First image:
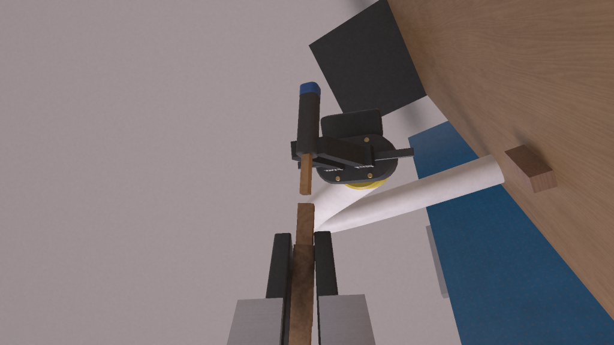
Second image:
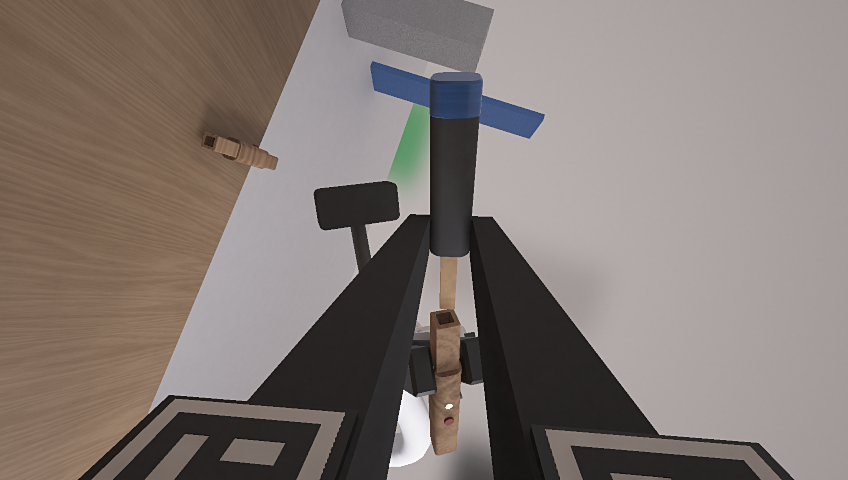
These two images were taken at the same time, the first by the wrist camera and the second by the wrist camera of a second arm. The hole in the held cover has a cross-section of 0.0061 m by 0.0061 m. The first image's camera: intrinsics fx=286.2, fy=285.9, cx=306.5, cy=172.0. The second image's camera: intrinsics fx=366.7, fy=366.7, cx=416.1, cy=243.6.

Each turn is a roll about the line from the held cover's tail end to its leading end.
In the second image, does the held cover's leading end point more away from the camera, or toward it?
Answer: toward
